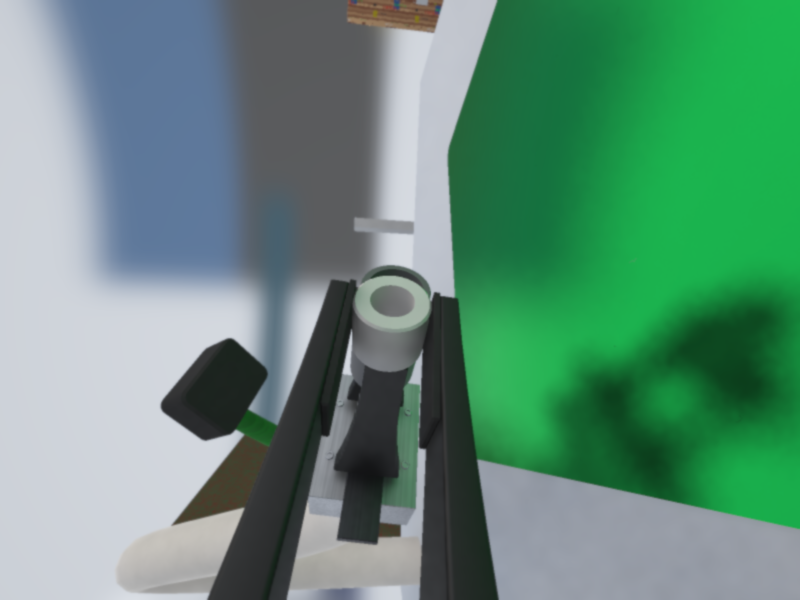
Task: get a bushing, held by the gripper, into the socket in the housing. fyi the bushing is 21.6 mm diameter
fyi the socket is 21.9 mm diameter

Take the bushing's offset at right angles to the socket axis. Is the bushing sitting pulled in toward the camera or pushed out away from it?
Pulled in toward the camera, 33.9 mm.

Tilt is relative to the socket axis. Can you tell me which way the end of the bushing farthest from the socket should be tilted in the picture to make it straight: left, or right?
Right

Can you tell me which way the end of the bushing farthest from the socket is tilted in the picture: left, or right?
Left
